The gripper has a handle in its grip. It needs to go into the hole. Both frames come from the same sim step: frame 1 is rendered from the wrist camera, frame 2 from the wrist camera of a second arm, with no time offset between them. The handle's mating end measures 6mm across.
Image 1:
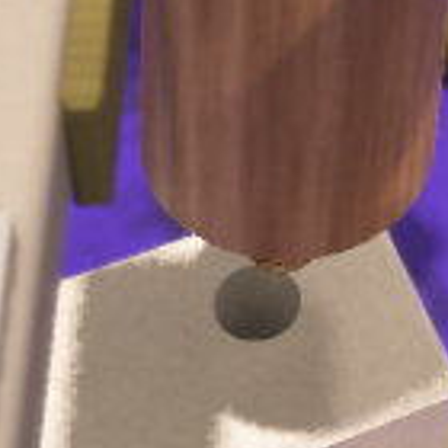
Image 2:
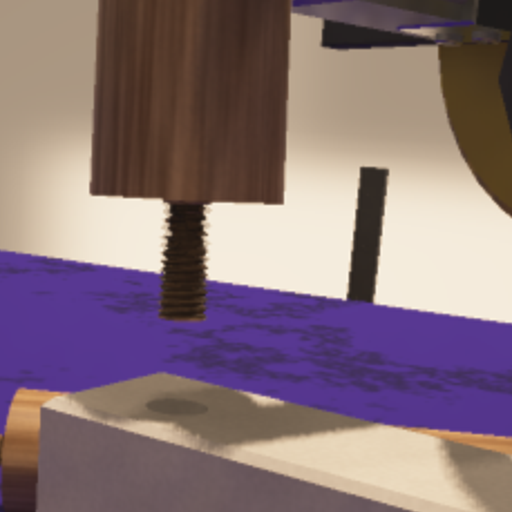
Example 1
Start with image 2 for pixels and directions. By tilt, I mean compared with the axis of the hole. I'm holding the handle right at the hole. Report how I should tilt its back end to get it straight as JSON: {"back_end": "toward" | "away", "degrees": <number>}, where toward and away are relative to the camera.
{"back_end": "toward", "degrees": 2.3}
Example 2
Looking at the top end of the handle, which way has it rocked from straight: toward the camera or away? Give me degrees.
Away from the camera, 2.3°
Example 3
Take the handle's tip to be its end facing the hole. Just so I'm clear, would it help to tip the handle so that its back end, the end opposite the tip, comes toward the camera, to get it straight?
Yes
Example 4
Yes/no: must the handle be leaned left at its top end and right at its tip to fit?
no
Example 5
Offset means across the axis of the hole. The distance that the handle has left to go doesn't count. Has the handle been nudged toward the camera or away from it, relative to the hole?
Away from it
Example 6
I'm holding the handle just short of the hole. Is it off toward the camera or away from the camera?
It's off away from the camera.
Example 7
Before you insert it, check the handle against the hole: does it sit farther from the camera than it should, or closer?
Farther
